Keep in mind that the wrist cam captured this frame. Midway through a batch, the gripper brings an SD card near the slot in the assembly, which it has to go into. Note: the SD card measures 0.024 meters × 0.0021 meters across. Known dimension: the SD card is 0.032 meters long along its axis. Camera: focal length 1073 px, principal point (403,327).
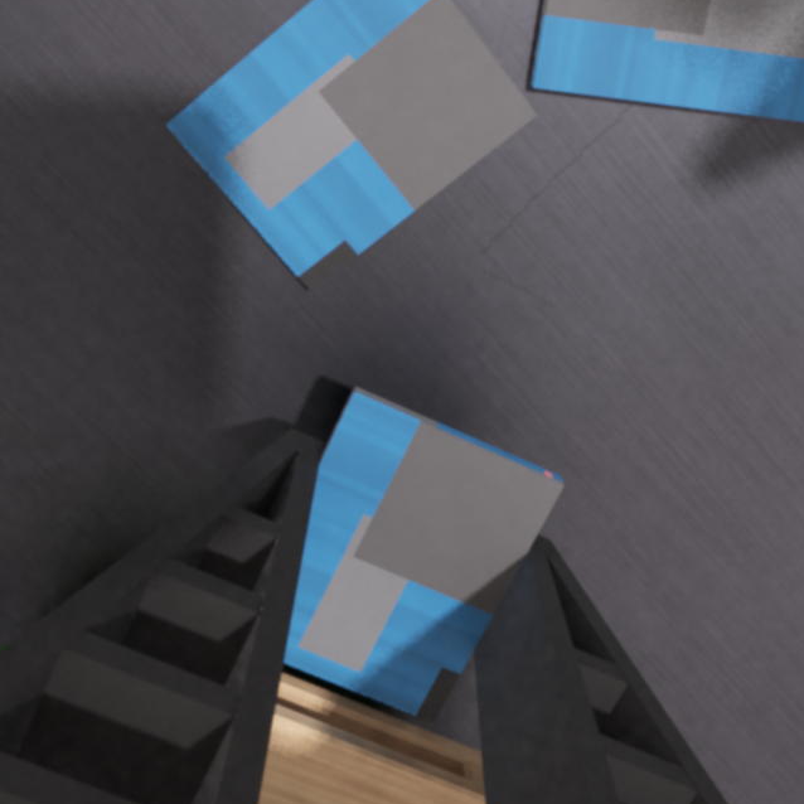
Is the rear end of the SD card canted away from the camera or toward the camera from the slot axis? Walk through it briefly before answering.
Leading end at (335,678)
30 mm back along its center line: (451,451)
If it were straight, that would be at (458,459)
The difference has a component of 4.2 px away from the camera
At about 3.62 px/mm, that's 4.2 / 3.62 = 1.2 mm
Its rear end leans asin(1.2 / 30) = 2° that way, so its leading end points toward the camera
=> Away
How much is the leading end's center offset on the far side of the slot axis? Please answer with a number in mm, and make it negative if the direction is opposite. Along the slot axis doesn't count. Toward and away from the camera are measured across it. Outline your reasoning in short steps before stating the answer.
Leading end at (335,678), slot at (368,728)
Gap along the axis ≈ 2.7 mm
Pushed straight in, it lands at (324,696)
Its miss has a component of 3.2 px away from the camera
Scale that way ≈ 5.55 px/mm
Offset = 3.2 / 5.55 = 0.6 mm
=> +0.6
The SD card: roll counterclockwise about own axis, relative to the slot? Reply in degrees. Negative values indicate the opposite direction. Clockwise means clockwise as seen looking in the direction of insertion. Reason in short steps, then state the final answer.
Across its leading end, its midline runs from (235,638) to (432,718)
Matched to the slot, that would run from (234,640) to (432,715)
So it's rolled about 2° clockwise
=> -2
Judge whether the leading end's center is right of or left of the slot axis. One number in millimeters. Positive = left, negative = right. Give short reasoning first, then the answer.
Leading end at (335,678), slot at (368,728)
Gap along the axis ≈ 2.7 mm
Pushed straight in, it lands at (324,696)
Its miss has a component of 53.9 px left
Scale that way ≈ 9.09 px/mm
Offset = 53.9 / 9.09 = 5.9 mm
=> +5.9
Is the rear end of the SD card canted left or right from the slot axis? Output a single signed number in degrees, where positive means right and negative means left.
-2
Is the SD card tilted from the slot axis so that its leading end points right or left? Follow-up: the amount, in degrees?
Right, 2°
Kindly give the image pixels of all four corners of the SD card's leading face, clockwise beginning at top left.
(236,633), (432,712), (433,724), (233,643)
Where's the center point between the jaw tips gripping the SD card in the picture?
(399,531)
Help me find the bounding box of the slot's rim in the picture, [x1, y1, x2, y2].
[266, 681, 467, 775]
